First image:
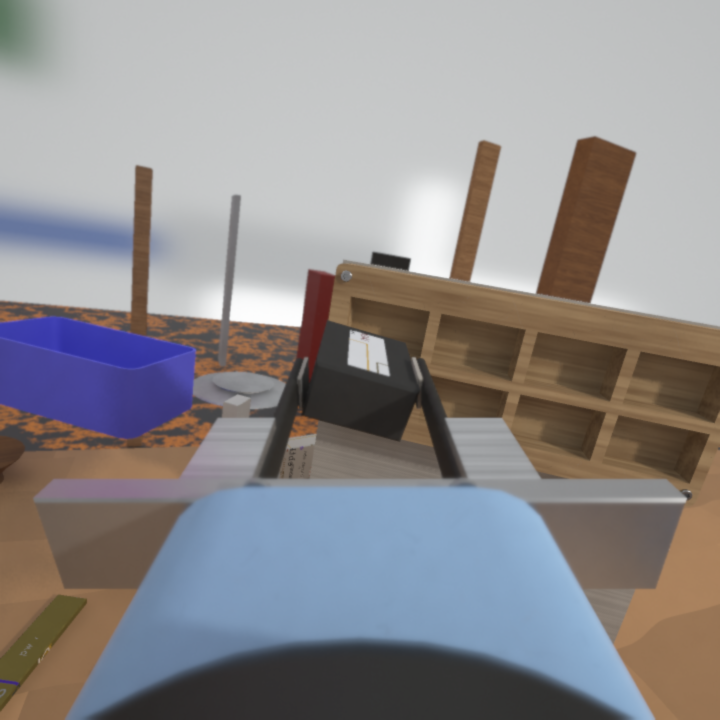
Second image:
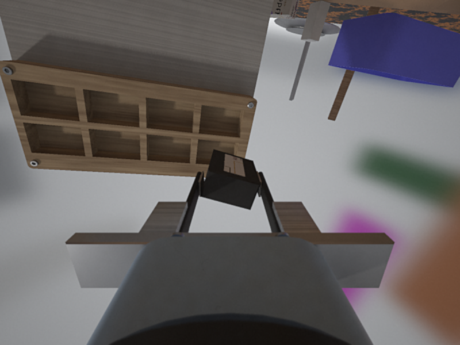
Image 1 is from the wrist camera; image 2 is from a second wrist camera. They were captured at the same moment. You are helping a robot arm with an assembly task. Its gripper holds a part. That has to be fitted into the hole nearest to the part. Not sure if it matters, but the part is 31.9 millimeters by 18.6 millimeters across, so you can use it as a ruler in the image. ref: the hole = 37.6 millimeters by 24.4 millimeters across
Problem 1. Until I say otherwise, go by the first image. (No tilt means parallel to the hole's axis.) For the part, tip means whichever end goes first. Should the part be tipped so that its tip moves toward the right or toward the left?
Its tip should move toward the right.
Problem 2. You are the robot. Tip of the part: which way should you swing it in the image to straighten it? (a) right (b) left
a
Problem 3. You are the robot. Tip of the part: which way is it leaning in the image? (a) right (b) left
b
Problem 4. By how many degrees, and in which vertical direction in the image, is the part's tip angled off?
8° up
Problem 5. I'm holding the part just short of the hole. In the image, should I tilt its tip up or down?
Down
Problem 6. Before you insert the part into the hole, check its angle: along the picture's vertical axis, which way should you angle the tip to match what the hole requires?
Down
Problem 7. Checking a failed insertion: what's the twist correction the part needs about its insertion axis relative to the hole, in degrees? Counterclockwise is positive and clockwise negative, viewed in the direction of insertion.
8°
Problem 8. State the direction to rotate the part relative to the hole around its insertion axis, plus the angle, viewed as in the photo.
counterclockwise, 8°
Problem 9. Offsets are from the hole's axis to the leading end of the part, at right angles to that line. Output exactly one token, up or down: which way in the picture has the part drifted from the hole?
down
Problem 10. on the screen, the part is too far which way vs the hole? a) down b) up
a
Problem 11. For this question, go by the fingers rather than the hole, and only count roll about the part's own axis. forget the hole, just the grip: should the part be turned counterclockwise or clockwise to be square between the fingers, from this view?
counterclockwise
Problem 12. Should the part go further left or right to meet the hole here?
right
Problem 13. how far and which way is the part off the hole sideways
5.9 mm left
